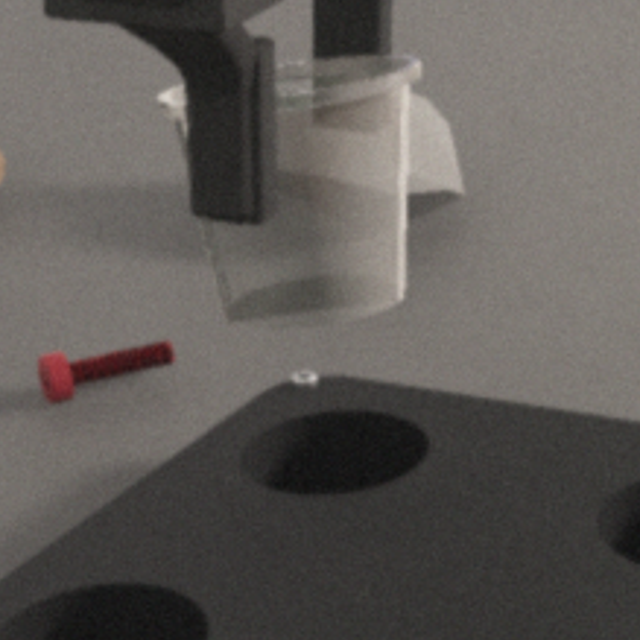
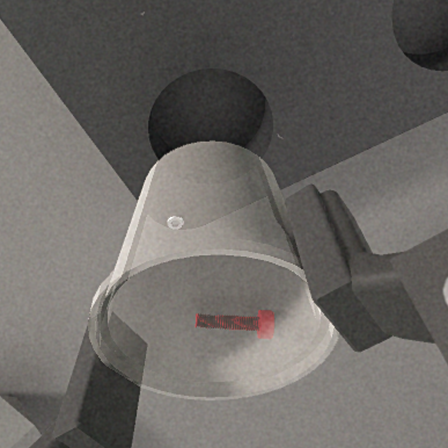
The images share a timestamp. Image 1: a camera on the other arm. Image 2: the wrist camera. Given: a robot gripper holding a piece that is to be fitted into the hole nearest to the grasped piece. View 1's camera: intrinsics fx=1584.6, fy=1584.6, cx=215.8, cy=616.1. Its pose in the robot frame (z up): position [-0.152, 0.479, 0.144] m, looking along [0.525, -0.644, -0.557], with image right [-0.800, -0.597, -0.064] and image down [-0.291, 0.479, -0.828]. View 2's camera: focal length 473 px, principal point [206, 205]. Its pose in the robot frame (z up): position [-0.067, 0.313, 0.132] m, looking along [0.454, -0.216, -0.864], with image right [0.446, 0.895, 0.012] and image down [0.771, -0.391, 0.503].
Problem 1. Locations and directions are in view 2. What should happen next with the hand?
Swing the piece's tail end 3° right and 6° closer to the camera, pivoting on its leading end. Shift the piece 1.7 mm right and 4.4 mm closer to the camera. Then push it straight in.
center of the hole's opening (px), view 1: [333, 450]
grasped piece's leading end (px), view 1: [313, 303]
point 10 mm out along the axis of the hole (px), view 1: [328, 391]
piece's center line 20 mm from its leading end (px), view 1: [297, 168]
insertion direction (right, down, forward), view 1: [0.12, 0.85, 0.52]
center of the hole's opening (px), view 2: [210, 130]
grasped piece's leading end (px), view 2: [210, 198]
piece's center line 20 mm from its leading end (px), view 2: [212, 273]
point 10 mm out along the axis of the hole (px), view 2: [213, 149]
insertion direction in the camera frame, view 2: [-0.05, -0.56, 0.83]
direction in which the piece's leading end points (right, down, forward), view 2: [-0.01, -0.64, 0.77]
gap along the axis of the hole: 22.6 mm
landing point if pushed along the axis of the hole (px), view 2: [205, 147]
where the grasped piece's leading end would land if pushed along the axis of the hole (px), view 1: [326, 438]
